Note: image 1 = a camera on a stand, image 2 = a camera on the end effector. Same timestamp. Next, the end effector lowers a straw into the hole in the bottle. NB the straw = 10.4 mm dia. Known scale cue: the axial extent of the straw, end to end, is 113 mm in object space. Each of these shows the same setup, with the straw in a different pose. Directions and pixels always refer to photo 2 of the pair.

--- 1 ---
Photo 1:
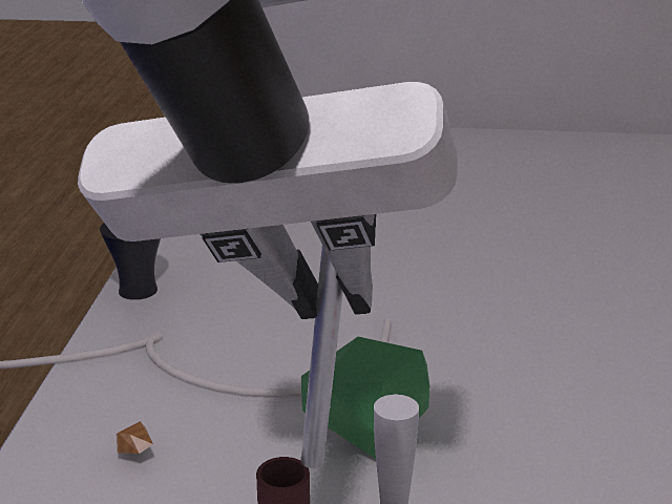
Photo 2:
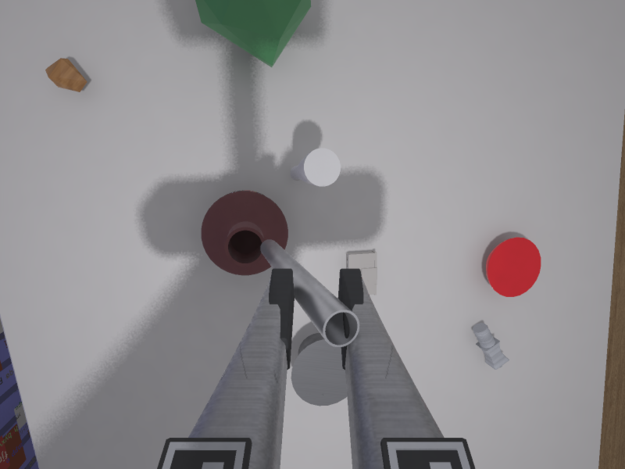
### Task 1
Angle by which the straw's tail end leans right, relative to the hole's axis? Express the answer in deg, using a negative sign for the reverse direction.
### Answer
6
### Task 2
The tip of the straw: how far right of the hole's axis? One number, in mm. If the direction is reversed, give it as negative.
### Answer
13.6
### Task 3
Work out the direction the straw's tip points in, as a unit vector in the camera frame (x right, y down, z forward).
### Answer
[-0.30, -0.16, 0.94]

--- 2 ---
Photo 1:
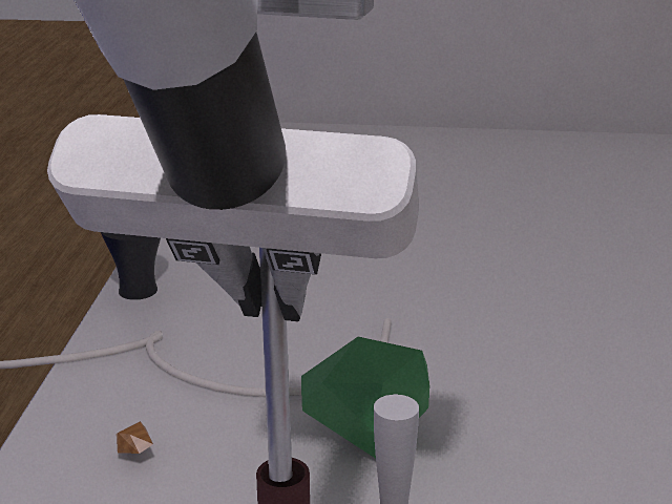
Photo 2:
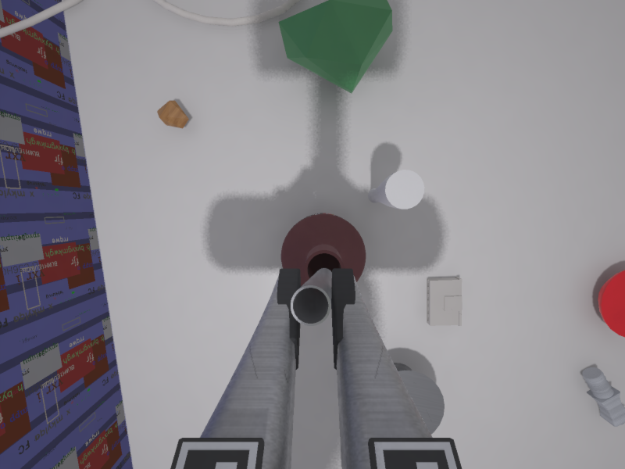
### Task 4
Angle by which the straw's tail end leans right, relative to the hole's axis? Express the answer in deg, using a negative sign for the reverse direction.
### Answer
-2
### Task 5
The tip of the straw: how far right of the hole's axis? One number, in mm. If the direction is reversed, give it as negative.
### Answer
0.0
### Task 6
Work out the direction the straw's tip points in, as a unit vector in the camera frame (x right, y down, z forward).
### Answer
[0.05, 0.05, 1.00]

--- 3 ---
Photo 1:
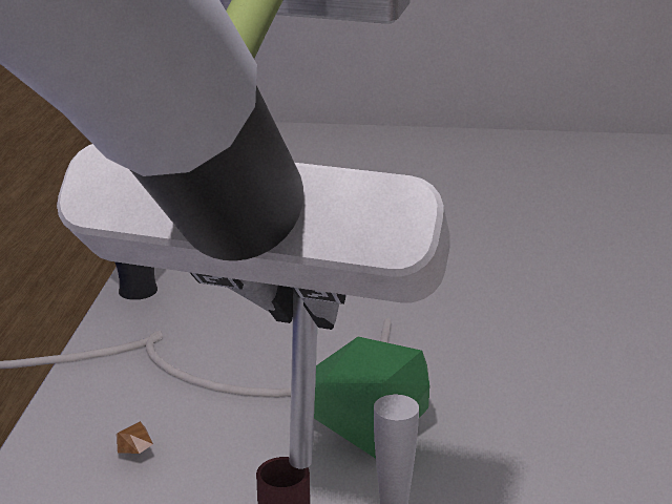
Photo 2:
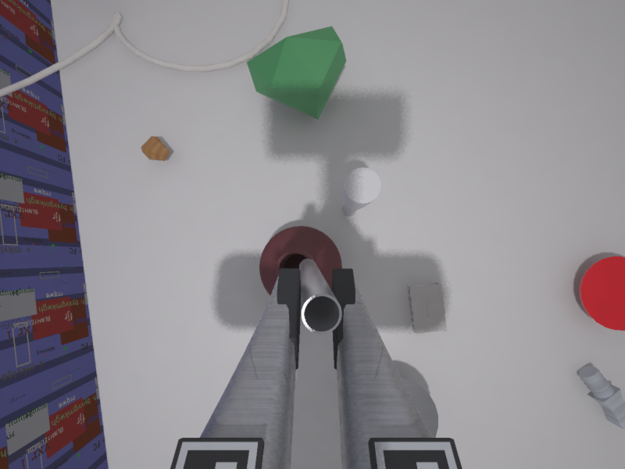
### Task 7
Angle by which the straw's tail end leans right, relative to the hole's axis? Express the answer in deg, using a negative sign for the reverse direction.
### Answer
4
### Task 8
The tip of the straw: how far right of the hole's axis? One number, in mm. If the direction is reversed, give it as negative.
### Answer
8.1
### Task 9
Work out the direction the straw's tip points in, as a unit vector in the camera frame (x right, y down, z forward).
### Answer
[-0.06, -0.02, 1.00]
